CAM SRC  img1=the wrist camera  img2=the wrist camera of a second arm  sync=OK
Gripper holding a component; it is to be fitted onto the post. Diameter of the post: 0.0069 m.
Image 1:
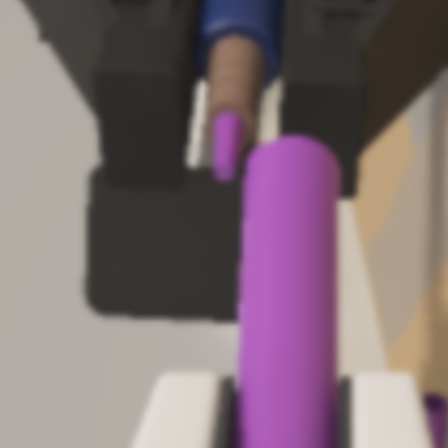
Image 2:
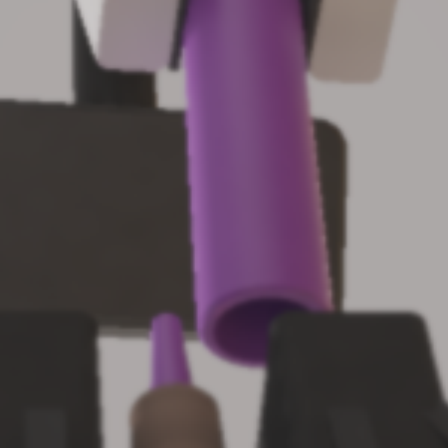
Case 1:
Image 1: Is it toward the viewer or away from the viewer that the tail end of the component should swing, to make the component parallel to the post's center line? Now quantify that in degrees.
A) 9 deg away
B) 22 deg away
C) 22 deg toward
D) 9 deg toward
D
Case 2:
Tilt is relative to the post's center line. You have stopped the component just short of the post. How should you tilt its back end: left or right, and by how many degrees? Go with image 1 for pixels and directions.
Left, 2°
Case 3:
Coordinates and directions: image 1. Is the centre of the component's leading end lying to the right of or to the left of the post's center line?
right
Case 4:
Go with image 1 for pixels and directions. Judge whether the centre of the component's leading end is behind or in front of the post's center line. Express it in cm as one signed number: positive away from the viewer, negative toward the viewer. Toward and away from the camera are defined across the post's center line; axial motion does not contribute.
-0.3
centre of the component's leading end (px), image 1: (292, 168)
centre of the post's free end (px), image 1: (224, 172)
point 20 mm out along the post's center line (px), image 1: (210, 291)
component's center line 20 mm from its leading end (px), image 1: (289, 314)
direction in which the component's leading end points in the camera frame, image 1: [-0.02, -0.83, 0.55]
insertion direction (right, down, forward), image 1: [-0.01, -0.73, 0.68]
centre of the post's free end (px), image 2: (166, 324)
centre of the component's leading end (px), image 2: (265, 330)
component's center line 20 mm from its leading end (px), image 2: (250, 132)
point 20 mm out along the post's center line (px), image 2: (150, 153)
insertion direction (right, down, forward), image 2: [0.01, 0.66, -0.75]
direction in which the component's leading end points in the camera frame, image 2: [-0.01, 0.77, -0.63]
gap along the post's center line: 0.2 cm
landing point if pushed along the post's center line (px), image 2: (269, 352)
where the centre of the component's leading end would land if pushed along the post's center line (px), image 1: (293, 156)
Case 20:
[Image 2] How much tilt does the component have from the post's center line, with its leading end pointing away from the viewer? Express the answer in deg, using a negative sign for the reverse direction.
9
